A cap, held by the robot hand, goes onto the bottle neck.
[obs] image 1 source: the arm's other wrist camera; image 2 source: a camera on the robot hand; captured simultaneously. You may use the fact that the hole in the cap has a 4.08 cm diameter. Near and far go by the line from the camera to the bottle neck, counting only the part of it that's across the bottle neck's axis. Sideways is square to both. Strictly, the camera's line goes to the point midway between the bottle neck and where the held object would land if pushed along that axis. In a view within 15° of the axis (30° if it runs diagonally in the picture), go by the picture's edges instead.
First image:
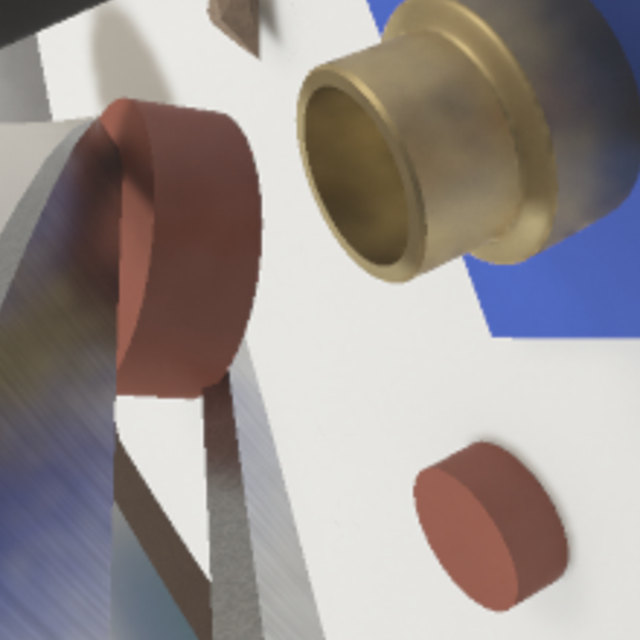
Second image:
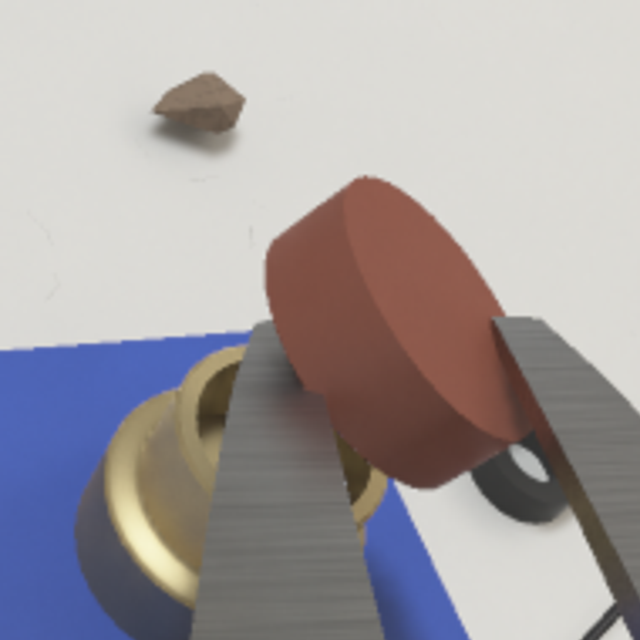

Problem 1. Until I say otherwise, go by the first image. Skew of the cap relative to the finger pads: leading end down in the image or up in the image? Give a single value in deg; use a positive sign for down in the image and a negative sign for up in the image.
44
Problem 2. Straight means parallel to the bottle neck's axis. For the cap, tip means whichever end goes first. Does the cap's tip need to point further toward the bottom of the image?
No
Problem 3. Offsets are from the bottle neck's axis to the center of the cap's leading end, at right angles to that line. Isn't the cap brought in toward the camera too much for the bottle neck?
Yes
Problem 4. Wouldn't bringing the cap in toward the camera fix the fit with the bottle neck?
No
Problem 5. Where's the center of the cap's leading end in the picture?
(199, 255)
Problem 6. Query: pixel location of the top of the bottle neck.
(353, 177)
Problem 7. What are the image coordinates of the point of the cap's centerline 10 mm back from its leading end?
(135, 248)
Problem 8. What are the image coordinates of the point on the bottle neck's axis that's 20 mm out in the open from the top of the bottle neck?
(244, 218)
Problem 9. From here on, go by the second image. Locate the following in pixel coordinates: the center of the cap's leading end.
(365, 357)
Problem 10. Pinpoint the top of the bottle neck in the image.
(286, 436)
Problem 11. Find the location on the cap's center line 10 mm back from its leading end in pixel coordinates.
(416, 323)
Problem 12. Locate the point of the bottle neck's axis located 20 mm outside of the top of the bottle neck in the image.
(335, 368)
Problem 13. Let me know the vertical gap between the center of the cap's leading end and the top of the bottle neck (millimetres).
30.6
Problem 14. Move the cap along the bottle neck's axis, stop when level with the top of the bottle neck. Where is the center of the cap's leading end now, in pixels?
(285, 464)
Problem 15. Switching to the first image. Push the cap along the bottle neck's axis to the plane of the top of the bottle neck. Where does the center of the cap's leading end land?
(372, 189)
